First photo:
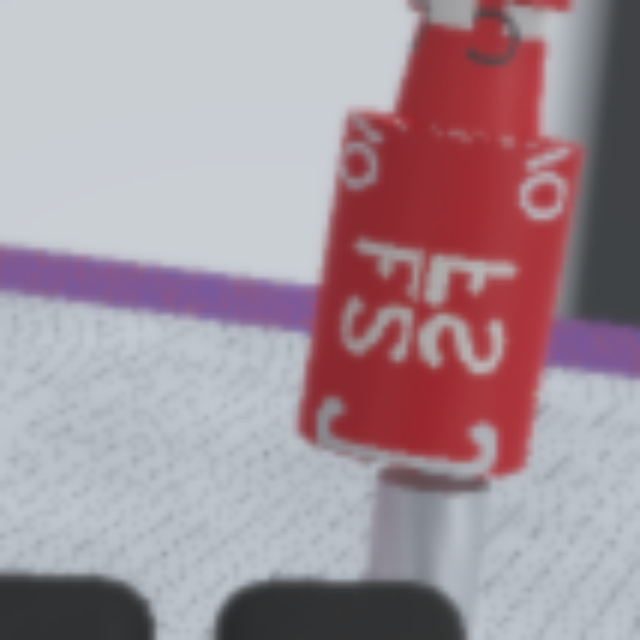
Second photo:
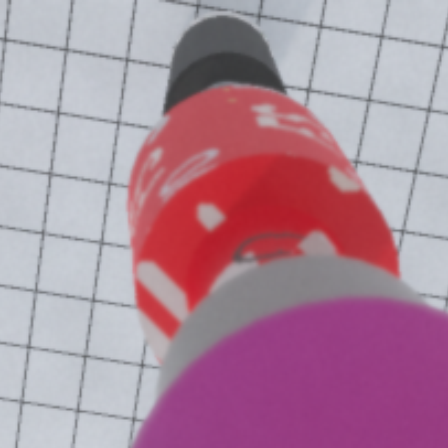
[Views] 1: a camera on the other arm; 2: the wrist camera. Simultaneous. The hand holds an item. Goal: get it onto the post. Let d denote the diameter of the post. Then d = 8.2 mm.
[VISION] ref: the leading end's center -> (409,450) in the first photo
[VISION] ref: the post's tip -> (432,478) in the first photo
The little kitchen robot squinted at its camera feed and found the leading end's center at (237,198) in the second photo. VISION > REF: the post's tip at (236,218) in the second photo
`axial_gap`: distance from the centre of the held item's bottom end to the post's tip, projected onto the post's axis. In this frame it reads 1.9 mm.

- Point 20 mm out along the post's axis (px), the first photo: (460,202)
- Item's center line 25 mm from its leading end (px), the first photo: (469,101)
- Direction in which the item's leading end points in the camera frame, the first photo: [-0.15, 0.96, 0.24]
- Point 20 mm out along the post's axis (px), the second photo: (242,275)
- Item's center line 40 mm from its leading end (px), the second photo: (299,379)
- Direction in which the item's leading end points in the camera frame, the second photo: [-0.04, -0.46, 0.89]
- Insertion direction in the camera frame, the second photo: [0.02, -0.40, 0.92]
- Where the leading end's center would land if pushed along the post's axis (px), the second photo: (237,194)
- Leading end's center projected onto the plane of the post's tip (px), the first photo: (407,475)
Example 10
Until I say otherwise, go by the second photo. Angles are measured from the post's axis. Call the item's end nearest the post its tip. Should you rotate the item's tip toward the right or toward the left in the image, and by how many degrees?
Toward the right, 4°
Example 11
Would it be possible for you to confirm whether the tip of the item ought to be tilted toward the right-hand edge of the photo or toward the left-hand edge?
It ought to be tilted toward the right-hand edge.
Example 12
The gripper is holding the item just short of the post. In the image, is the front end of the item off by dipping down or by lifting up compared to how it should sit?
up
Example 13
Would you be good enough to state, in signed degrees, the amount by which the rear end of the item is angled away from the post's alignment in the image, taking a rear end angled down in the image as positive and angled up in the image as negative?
+4°
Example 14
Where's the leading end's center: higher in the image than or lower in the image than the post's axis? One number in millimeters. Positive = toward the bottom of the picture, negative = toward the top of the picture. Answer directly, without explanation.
-1.8
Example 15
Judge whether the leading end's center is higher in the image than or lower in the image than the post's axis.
Higher
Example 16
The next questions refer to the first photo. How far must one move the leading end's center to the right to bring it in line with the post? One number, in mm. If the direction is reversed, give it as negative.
1.8
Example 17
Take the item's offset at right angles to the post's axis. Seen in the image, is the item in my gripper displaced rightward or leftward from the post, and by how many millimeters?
Leftward, 1.8 mm
